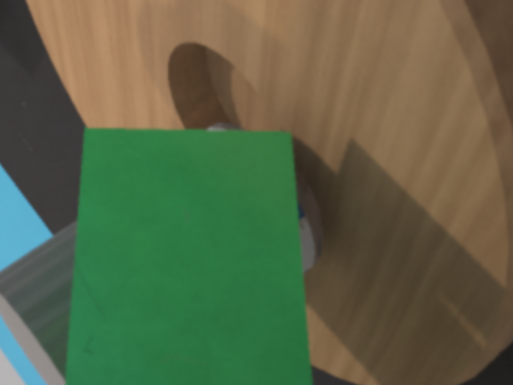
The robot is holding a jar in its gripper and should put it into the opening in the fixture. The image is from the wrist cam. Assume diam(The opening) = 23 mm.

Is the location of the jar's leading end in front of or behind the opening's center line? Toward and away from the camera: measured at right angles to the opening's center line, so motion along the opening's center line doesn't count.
in front
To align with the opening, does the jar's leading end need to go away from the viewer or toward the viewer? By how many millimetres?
away, 4.5 mm
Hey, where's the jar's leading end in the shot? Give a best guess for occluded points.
(272, 188)
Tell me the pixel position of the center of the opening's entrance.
(225, 126)
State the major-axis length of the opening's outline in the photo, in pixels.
186 px
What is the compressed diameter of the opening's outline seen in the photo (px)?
82 px
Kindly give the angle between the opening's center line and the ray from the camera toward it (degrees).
64°
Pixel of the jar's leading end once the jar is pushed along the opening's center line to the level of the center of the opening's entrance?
(283, 180)
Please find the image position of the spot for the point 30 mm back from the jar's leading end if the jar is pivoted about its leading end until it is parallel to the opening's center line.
(61, 339)
